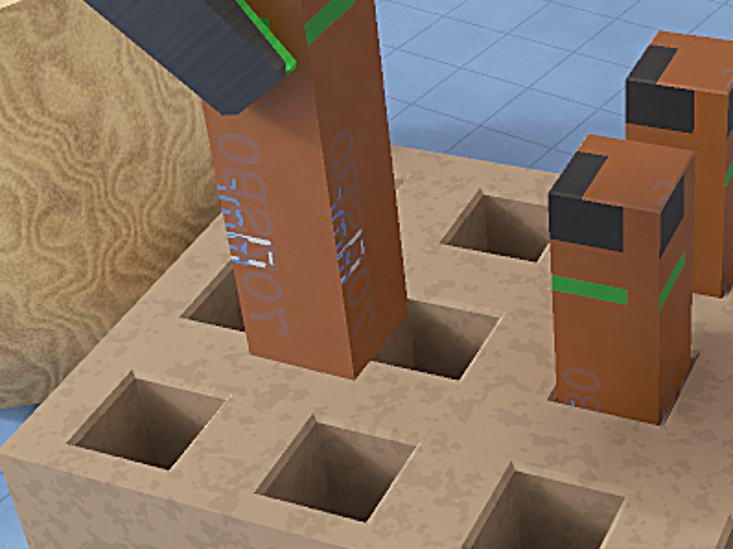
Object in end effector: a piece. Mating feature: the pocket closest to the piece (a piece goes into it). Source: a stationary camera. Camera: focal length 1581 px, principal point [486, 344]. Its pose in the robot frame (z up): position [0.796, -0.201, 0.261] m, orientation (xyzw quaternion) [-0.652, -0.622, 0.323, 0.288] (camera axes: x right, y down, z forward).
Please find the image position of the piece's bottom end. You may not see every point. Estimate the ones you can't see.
[330, 334]
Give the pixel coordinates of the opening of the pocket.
[339, 466]
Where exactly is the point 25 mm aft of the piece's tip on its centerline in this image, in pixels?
[313, 221]
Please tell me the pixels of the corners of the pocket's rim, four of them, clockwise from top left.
[315, 417], [415, 441], [365, 518], [261, 490]
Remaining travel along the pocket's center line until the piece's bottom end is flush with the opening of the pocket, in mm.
31.4 mm
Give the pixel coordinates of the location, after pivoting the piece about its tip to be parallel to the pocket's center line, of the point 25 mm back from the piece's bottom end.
[312, 223]
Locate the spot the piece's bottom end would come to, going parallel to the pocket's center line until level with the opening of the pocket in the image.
[350, 459]
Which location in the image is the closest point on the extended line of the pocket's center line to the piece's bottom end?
[319, 341]
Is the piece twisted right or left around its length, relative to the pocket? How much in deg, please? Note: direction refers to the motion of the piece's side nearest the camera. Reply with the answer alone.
1° left
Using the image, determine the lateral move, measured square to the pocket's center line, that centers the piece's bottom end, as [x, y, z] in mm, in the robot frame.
[1.8, -2.0, 0.0]
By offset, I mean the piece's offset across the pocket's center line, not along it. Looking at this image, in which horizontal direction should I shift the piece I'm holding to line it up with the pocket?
To the left.
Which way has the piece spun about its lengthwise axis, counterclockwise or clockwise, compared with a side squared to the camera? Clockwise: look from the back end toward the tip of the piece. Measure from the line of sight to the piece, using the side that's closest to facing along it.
Clockwise
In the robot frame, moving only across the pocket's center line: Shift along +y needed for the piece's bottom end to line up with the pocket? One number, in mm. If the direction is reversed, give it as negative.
-2.0
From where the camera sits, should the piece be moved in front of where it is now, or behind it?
in front
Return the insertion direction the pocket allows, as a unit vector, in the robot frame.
[0.00, 0.00, -1.00]
